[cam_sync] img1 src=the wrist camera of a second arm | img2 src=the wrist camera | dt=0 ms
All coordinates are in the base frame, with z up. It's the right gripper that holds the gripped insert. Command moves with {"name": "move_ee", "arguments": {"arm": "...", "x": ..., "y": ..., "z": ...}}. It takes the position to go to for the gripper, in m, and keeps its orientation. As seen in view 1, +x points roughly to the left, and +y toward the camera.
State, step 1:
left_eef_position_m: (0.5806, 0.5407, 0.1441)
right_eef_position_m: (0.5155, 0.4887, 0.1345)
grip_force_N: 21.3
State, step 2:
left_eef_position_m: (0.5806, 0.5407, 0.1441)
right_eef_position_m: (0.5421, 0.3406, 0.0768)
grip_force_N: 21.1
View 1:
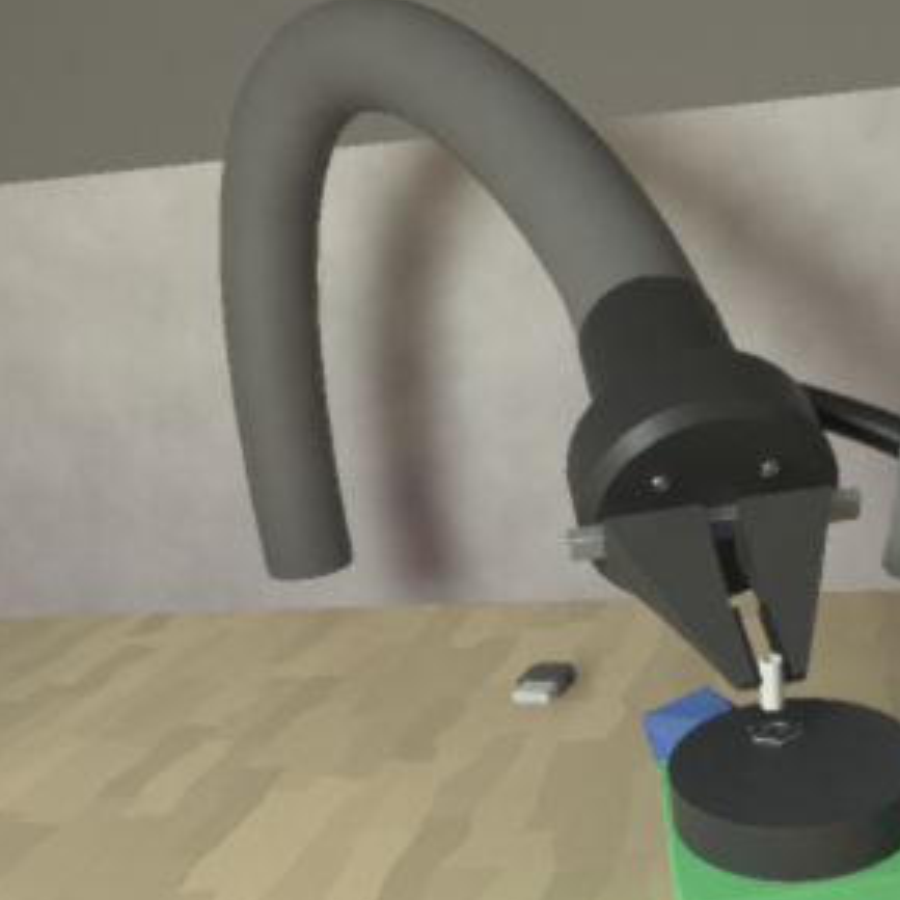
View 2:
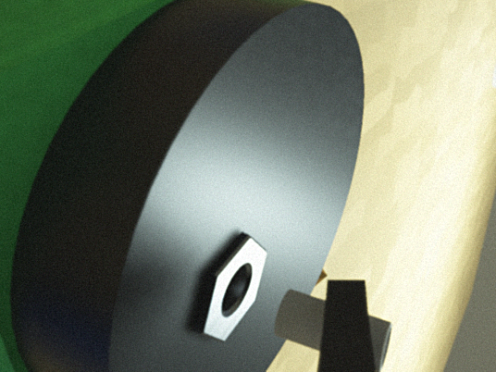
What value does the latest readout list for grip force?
21.1 N
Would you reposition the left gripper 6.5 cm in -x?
{"name": "move_ee", "arguments": {"arm": "left", "x": 0.5156, "y": 0.5407, "z": 0.1441}}
